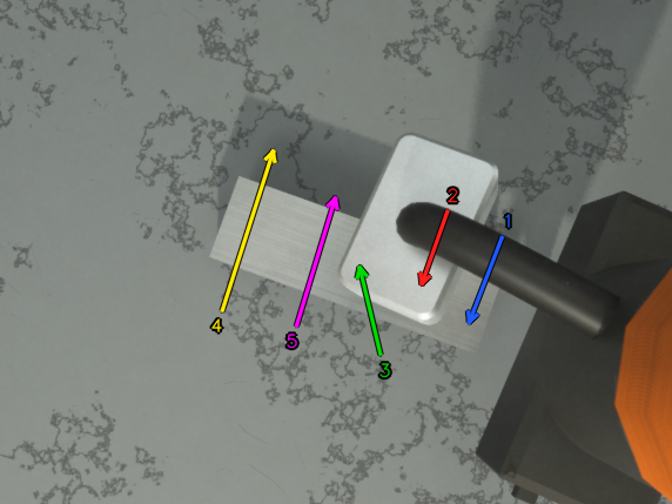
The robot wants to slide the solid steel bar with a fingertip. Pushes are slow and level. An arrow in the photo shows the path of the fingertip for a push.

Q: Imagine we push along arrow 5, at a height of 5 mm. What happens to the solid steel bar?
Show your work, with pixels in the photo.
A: The push goes from [296, 325] to [335, 198].
In the photo, it goes mostly up.
The center of mass is at [354, 265].
The push's line passes left of the center of mass.
Pushing up, left of the center of mass, turns it clockwise.
Answer: It slides, and turns clockwise by about 45° (seen from above).
